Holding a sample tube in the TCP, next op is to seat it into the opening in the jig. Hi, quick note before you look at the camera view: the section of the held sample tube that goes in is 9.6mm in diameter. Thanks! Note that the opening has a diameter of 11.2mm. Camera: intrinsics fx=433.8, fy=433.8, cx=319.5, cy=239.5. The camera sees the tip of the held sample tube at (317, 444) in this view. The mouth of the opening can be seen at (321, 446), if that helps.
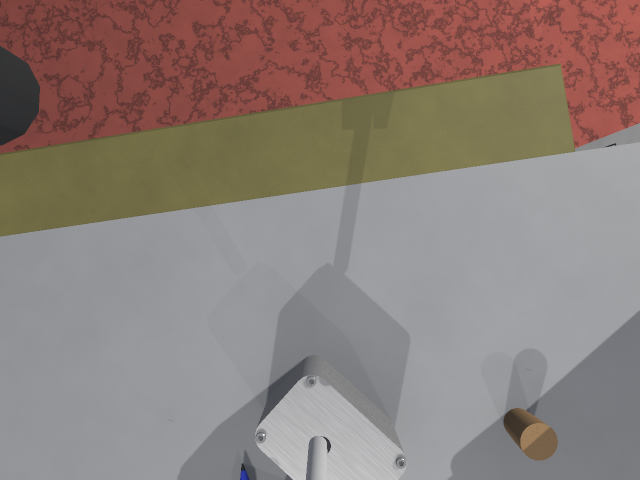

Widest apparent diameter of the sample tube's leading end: 17 px
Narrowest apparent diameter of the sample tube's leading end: 16 px
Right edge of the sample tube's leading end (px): (326, 444)
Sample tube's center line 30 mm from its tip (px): (316, 474)
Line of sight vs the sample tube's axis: 24°
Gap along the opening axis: 20.8 mm
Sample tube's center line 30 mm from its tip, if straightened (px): (316, 474)
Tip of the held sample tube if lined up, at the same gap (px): (320, 464)
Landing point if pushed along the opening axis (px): (318, 427)
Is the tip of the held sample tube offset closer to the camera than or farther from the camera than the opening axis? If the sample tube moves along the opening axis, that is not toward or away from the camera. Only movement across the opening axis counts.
Closer
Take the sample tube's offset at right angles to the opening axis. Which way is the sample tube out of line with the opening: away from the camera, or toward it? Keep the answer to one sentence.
It is out of line toward the camera.
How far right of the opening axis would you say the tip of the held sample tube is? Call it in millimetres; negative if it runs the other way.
-1.8
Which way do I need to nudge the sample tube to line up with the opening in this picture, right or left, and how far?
Right, 1.8 mm
